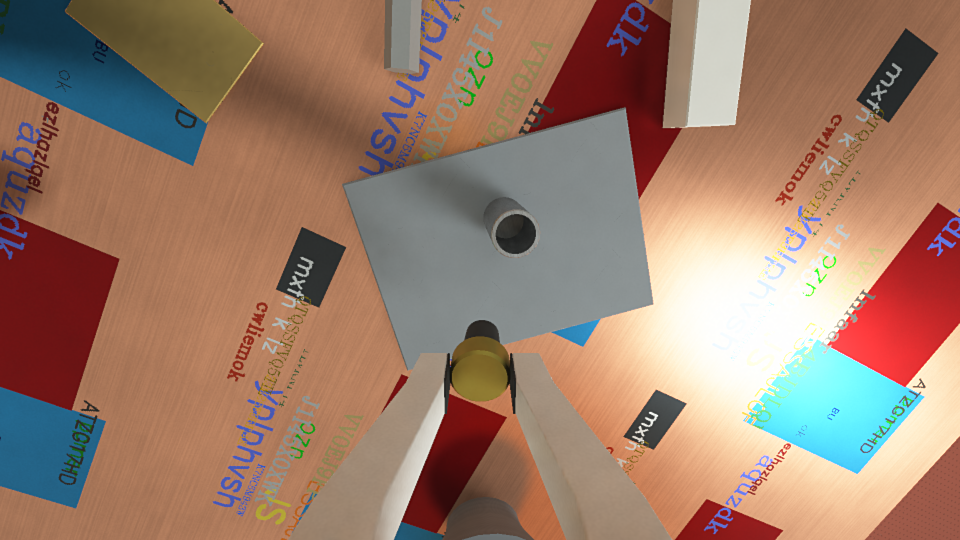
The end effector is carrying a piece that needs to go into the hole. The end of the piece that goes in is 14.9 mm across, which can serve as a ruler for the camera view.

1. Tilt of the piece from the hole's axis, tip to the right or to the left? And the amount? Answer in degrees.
Right, 8°

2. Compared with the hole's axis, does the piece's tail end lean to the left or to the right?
Left

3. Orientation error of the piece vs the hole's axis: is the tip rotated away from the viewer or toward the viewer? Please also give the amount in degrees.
Toward, 3°

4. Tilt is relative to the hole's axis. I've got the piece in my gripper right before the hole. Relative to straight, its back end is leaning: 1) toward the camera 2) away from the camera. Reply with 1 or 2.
2

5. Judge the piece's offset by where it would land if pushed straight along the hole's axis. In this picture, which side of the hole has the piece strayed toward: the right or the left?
It has strayed toward the left.

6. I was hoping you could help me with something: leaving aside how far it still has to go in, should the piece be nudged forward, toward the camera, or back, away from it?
forward
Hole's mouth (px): (515, 234)
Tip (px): (482, 334)
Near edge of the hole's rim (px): (509, 215)
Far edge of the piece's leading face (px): (487, 347)
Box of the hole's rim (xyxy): [495, 214, 536, 253]
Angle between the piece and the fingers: 5°
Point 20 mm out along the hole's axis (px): (525, 246)
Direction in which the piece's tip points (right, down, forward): [0.04, -0.37, 0.93]

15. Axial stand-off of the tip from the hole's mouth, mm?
Can't tell exactly from nearly end-on: about 0 to 10 mm. A side view would settle it.
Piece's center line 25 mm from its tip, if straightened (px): (488, 365)
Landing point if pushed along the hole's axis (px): (481, 331)
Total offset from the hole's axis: 42 mm
